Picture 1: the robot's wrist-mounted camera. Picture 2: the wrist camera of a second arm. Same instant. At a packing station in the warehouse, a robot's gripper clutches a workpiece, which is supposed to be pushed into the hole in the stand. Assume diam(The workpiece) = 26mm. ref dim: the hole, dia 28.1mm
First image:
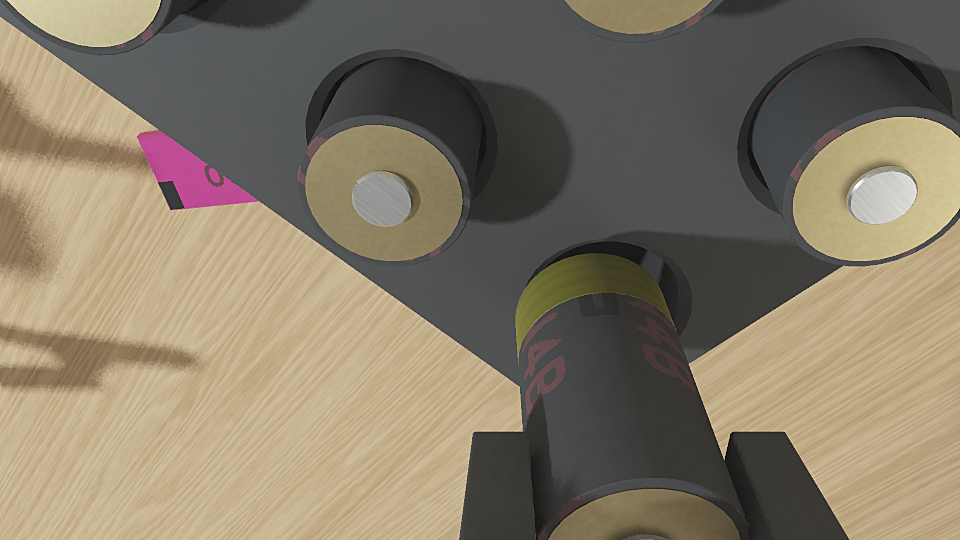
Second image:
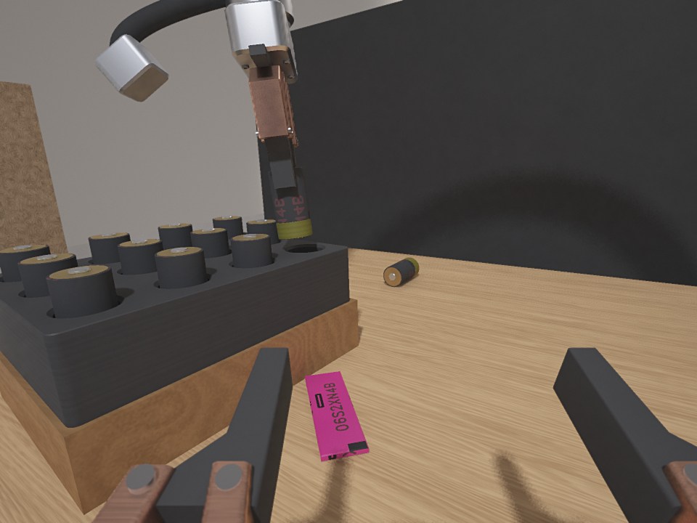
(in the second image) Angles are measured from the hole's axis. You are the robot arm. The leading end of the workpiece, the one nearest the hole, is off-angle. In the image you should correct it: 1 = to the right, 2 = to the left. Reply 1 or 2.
2
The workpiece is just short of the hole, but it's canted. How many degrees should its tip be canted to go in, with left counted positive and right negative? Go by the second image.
+5°
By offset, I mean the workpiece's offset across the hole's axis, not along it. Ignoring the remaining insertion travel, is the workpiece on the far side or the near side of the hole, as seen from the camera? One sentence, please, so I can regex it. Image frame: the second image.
It is on the near side.
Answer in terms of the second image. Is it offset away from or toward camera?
Toward
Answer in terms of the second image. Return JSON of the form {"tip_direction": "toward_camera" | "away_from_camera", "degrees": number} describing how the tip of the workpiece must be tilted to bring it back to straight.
{"tip_direction": "away_from_camera", "degrees": 4}
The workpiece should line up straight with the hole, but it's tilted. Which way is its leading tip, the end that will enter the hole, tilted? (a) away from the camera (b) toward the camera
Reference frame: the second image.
b
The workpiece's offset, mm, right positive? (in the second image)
-6.5 mm
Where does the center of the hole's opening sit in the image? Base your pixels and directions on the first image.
(605, 308)
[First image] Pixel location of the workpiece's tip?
(589, 316)
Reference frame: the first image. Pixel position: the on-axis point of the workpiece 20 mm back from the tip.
(605, 391)
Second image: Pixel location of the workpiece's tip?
(295, 236)
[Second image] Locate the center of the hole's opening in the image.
(305, 248)
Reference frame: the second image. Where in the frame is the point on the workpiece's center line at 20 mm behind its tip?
(291, 210)
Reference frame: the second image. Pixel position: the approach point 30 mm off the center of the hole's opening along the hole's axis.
(302, 209)
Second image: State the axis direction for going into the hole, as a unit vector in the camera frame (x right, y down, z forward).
[0.03, 0.97, 0.26]
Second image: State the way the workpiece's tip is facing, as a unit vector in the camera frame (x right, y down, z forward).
[0.13, 0.97, 0.20]
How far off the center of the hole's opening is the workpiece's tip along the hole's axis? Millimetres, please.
10.1 mm
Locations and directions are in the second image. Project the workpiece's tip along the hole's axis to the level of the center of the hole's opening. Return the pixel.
(296, 249)
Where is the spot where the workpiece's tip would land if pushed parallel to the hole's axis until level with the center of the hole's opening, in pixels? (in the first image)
(587, 281)
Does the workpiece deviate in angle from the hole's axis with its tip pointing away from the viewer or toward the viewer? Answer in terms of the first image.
Away
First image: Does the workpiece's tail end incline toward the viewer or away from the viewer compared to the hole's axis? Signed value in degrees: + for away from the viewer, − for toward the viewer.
-5
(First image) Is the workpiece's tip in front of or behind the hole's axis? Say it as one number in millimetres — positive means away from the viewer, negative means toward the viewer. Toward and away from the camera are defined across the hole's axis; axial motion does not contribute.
-6.8
